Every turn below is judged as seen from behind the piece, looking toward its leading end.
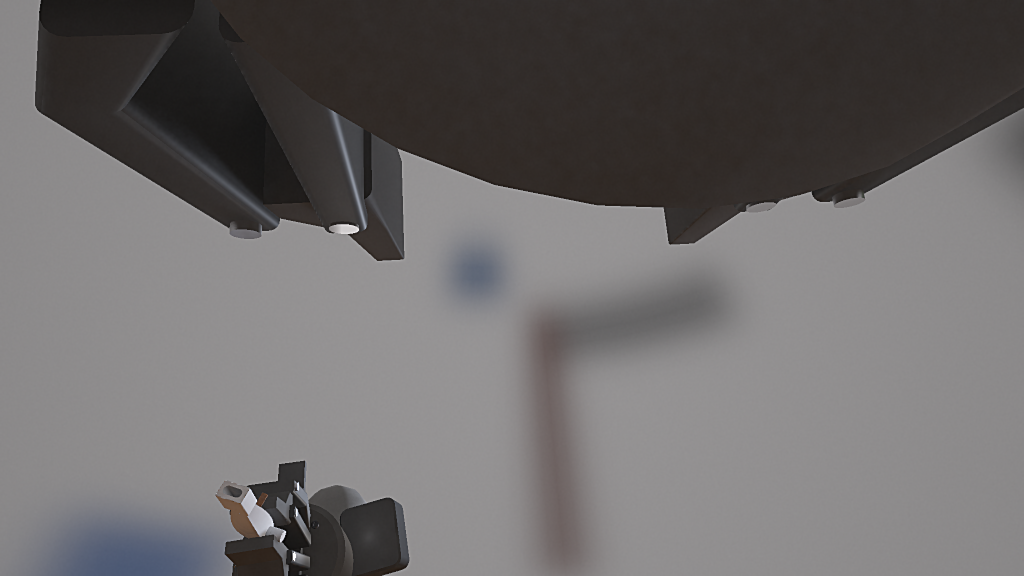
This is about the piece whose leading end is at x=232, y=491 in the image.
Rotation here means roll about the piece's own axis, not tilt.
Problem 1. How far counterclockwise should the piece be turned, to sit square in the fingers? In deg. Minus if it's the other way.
-26

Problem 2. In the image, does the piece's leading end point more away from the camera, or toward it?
Toward

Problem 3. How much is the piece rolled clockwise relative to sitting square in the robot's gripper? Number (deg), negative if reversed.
-26
